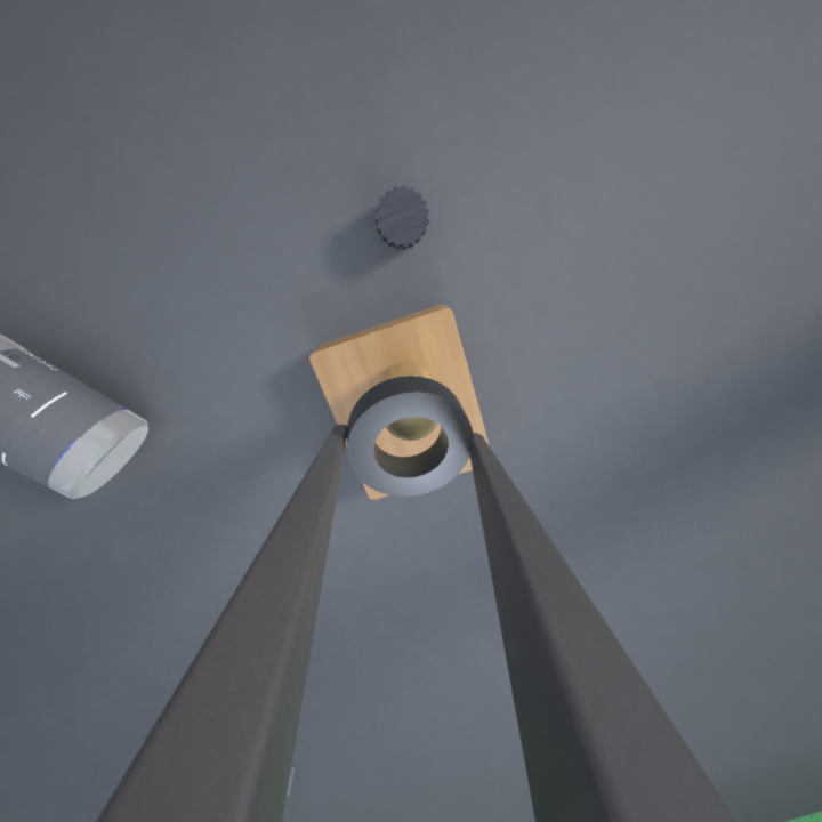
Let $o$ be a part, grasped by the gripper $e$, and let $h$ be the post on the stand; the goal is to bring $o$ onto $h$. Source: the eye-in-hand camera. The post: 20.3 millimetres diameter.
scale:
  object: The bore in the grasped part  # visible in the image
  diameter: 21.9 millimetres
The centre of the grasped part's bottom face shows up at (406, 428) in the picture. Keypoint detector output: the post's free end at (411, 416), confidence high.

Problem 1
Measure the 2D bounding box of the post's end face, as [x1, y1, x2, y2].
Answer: [387, 393, 434, 437]
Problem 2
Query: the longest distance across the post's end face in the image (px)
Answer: 47
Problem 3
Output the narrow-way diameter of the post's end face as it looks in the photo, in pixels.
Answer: 44
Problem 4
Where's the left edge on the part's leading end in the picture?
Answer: (348, 438)
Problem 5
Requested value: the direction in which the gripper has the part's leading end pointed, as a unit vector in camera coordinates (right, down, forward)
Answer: [-0.14, -0.50, 0.85]
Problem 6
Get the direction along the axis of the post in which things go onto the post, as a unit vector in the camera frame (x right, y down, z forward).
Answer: [-0.04, -0.34, 0.94]
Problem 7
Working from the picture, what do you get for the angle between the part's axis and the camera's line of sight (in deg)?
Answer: 34
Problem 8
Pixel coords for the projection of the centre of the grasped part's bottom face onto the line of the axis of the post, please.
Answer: (413, 429)
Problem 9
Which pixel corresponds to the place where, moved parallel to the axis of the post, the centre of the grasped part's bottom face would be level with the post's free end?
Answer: (405, 415)
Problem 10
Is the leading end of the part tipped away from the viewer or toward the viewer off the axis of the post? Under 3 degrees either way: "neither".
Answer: Toward
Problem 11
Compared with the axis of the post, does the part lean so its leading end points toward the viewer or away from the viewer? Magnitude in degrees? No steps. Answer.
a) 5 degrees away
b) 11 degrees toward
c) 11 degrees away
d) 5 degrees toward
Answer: b
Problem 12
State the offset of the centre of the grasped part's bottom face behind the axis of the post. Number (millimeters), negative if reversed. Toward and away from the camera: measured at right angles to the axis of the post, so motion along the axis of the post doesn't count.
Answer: -0.5
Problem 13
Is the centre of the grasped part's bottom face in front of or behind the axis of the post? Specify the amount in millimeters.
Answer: 0.5 mm in front
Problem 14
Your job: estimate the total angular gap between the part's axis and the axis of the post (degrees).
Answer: 12
